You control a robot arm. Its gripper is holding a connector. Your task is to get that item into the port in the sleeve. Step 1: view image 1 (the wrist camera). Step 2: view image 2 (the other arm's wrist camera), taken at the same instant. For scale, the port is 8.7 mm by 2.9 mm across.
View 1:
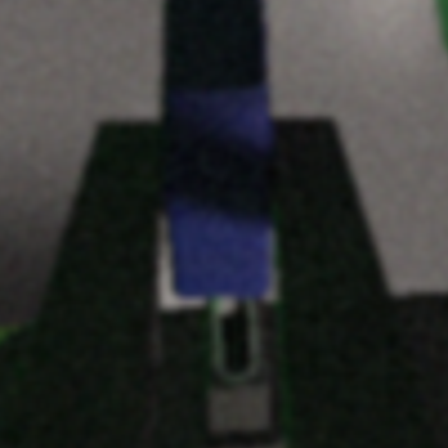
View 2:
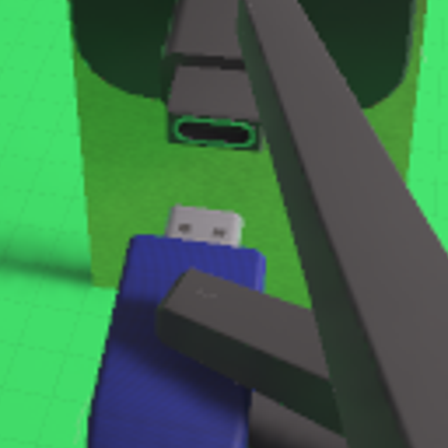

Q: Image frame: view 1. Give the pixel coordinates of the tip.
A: (221, 273)
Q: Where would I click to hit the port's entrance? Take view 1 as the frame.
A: (235, 334)
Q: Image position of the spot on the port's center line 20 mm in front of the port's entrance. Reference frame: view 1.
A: (235, 214)
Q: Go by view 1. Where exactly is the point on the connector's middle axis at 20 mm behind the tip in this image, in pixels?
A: (217, 136)
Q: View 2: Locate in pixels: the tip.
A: (205, 215)
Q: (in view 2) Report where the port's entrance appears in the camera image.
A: (214, 132)
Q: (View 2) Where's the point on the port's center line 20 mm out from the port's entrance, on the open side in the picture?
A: (190, 266)
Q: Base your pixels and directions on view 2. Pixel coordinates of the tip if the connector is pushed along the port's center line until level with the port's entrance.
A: (218, 140)
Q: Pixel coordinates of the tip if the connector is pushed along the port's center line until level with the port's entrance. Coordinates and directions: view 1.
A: (222, 340)
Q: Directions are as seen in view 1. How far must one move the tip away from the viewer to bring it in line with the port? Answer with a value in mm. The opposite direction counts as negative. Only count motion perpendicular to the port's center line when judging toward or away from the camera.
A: 1
